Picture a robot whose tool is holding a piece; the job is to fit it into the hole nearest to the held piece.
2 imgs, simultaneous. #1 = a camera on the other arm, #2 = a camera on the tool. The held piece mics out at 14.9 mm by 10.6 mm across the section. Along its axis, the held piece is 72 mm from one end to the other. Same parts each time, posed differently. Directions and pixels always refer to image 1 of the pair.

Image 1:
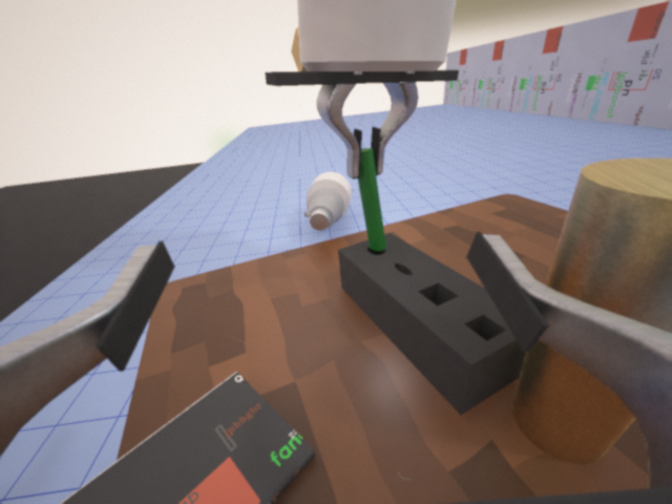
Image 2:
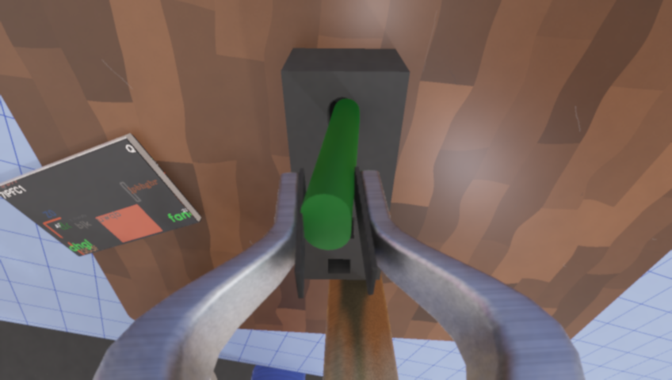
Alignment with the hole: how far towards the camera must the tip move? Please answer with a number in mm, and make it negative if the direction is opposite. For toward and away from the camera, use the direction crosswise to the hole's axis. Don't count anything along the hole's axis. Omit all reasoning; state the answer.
1.7
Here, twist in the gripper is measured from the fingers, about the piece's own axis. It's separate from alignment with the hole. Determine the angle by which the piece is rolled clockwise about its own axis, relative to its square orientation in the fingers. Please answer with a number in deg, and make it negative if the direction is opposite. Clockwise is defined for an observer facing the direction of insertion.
-1.7
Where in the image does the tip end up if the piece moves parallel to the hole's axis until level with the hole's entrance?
(377, 248)
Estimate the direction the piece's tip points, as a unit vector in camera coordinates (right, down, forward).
[0.21, 0.87, 0.45]

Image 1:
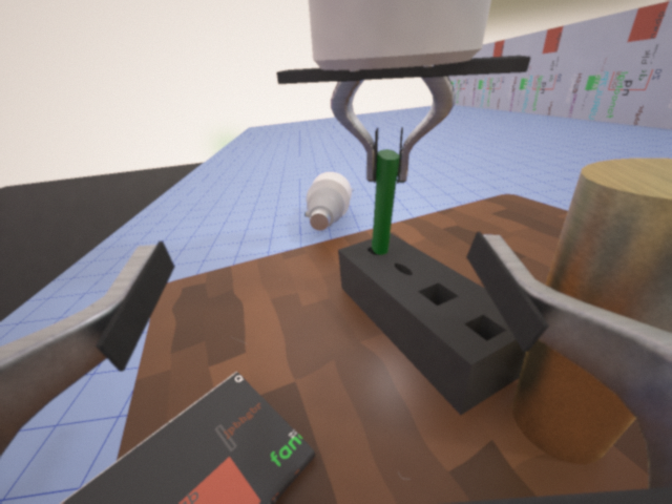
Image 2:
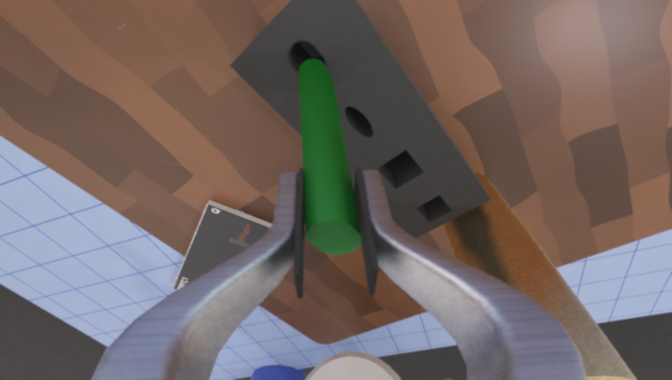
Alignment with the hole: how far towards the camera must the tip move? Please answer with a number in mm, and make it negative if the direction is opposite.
-4.8
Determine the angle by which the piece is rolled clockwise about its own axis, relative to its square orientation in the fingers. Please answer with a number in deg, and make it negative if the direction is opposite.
-30.3
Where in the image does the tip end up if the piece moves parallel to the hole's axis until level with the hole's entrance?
(379, 253)
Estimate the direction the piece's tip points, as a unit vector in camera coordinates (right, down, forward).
[0.04, 0.74, 0.67]

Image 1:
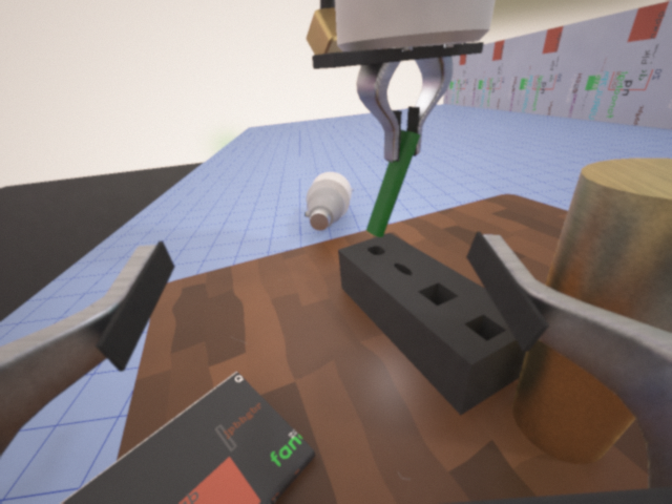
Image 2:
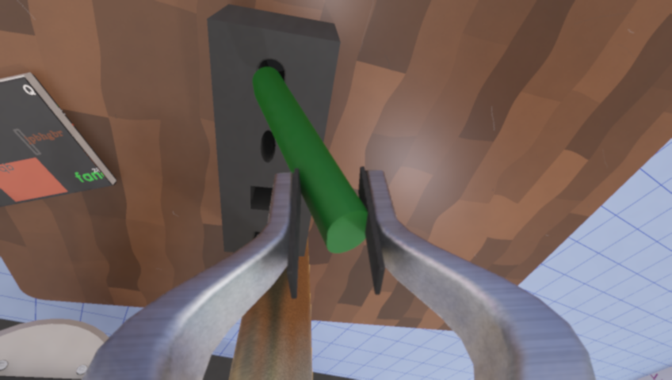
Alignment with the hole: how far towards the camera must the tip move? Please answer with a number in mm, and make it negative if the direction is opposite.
1.4
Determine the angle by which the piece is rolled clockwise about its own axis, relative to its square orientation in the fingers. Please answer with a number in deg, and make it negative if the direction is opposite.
1.4
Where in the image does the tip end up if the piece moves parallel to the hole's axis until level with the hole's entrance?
(375, 249)
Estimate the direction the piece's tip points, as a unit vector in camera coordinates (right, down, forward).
[-0.26, 0.87, 0.42]

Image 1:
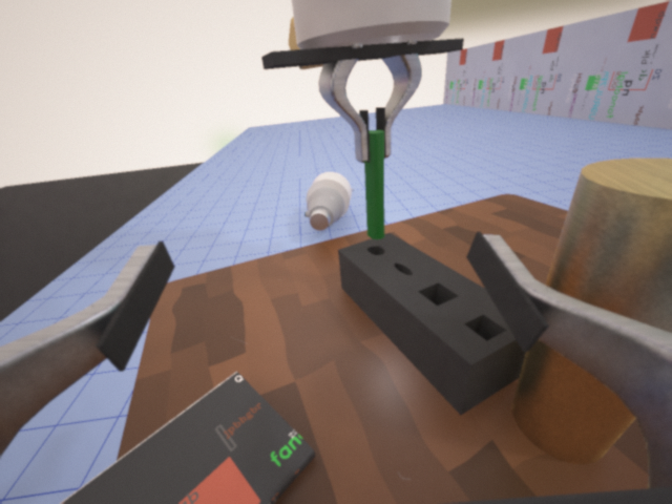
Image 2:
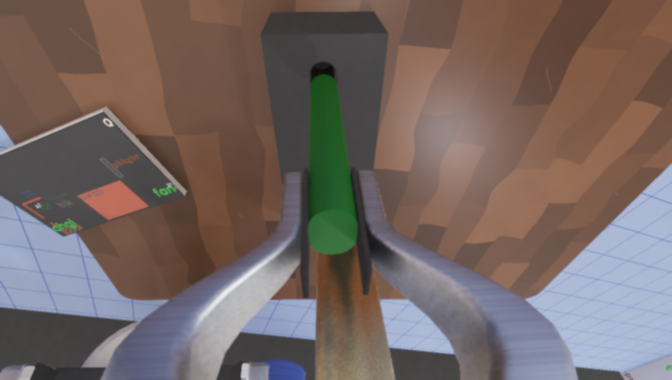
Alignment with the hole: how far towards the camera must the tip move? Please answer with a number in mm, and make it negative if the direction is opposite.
0.0
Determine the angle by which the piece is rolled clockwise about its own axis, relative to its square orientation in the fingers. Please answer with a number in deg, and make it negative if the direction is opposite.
0.0
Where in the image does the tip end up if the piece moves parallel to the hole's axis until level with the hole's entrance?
(376, 250)
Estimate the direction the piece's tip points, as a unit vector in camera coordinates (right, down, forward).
[0.10, 0.86, 0.51]

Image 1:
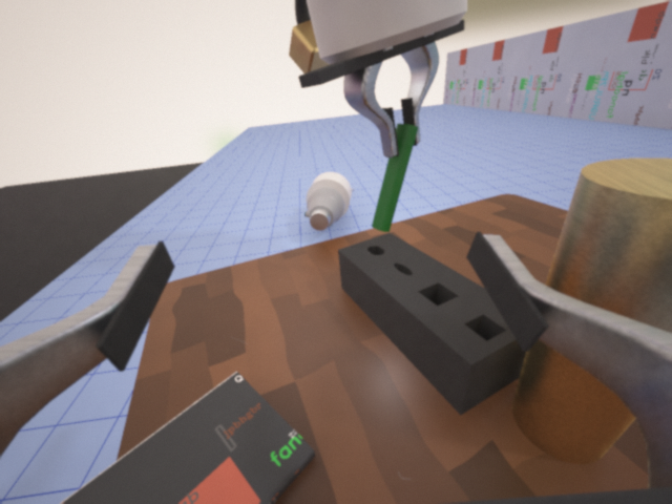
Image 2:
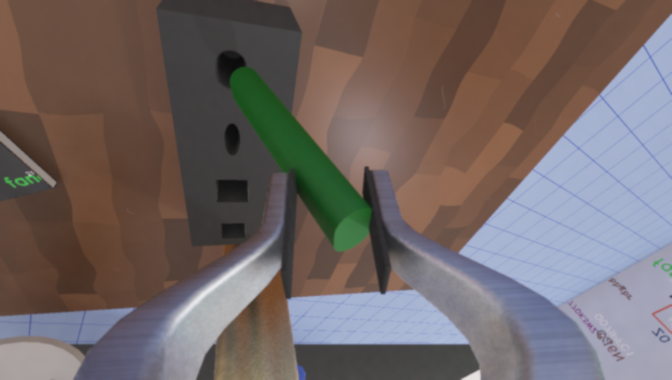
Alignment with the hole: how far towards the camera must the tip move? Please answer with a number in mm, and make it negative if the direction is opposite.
3.9
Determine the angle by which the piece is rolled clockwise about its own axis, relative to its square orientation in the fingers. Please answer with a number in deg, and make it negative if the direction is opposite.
1.7
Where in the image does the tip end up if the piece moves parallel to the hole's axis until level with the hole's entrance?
(380, 247)
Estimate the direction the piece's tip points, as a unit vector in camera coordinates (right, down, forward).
[-0.18, 0.91, 0.38]
